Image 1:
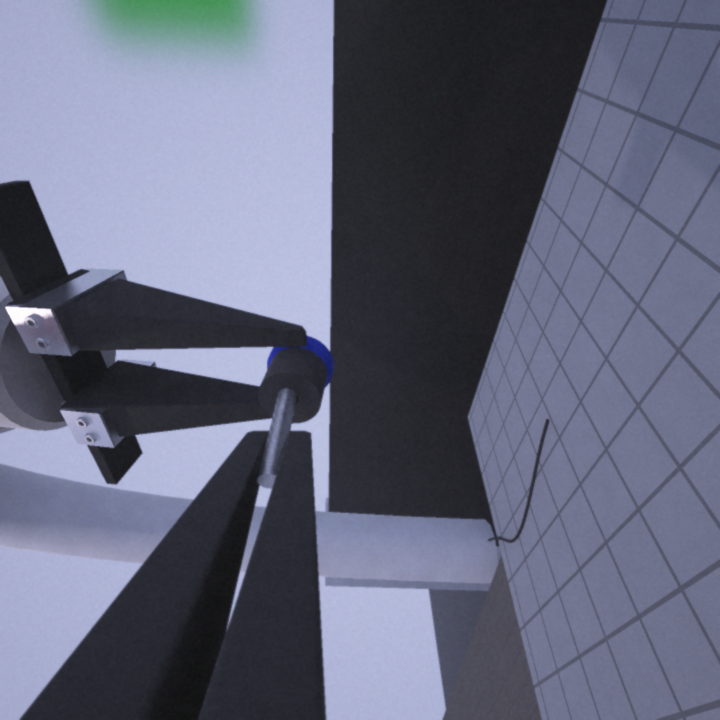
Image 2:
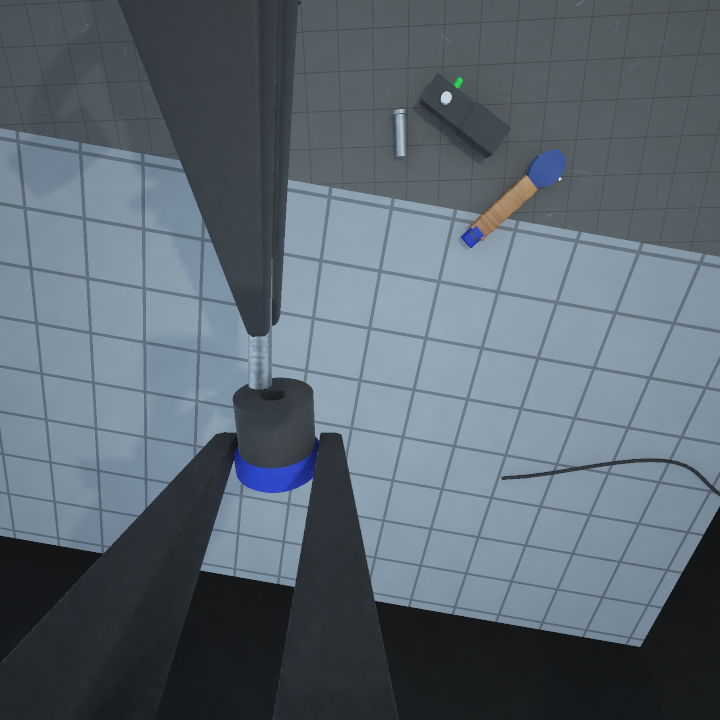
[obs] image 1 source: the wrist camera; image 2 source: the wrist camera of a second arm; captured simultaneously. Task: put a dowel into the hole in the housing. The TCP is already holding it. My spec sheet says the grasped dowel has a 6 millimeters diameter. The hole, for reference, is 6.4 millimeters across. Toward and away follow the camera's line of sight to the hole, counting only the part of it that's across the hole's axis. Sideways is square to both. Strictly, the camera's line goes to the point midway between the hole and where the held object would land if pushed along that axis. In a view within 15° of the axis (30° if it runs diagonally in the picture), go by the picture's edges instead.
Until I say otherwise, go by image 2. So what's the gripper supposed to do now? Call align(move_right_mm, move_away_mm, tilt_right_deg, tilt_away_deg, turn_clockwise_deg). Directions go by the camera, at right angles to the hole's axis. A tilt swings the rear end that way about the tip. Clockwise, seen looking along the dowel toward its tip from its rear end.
align(3.3, -1.0, -4, -3, 0)
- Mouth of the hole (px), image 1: (289, 399)
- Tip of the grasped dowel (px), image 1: (287, 395)
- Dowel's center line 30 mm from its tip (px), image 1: (271, 471)
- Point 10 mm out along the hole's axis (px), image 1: (282, 419)
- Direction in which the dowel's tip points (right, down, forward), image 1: [-0.01, -0.59, 0.81]
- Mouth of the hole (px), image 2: (273, 394)
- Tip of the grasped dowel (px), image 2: (260, 385)
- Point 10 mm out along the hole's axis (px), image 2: (271, 359)
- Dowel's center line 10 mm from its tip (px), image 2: (260, 349)
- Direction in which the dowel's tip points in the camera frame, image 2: [-0.07, 0.95, 0.32]
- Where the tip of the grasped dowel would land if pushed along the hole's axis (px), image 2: (260, 393)
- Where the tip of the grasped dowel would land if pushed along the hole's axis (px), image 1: (289, 391)

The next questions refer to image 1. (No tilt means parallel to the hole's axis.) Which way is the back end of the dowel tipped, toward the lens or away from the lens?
Away from the lens

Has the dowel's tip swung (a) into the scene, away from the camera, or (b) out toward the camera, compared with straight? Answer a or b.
b
